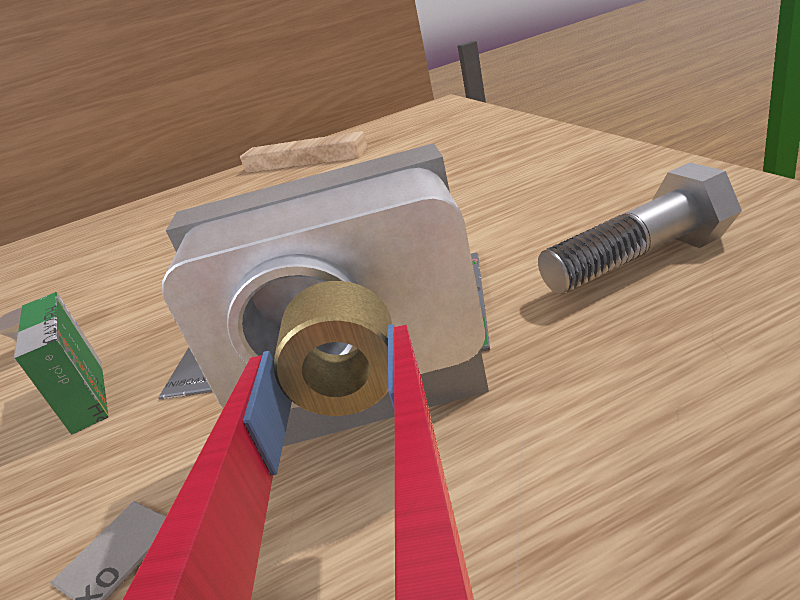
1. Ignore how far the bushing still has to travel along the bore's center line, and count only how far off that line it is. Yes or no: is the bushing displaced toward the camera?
Yes
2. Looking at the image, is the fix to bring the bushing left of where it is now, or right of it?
The fix is to bring it left.
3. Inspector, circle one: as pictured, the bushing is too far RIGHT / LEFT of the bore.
Right
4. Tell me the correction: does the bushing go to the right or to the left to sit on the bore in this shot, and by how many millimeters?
To the left, 9.5 millimeters
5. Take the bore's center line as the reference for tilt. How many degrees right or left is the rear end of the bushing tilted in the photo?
3° left.
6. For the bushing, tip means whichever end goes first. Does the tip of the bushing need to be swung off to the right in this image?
No.
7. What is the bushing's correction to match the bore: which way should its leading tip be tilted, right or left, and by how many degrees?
Left, 3 degrees
